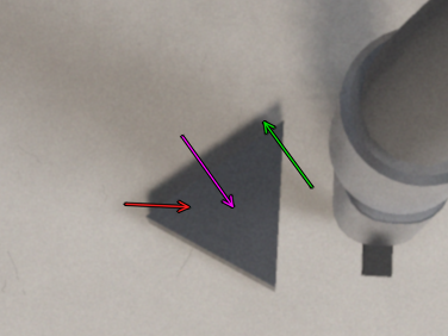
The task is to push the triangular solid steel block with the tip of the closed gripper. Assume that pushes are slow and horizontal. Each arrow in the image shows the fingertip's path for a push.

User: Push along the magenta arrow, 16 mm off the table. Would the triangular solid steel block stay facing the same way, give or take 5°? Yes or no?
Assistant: Yes
